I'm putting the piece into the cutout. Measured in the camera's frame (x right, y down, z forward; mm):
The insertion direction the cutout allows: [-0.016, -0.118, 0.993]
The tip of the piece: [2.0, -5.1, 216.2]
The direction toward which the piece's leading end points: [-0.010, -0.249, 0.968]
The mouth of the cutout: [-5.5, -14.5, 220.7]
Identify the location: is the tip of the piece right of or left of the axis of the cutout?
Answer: Right
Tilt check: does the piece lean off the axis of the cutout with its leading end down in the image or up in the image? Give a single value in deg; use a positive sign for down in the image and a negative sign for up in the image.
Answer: -8
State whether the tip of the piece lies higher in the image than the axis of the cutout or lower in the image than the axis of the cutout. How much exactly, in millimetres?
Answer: Lower, 8.8 mm
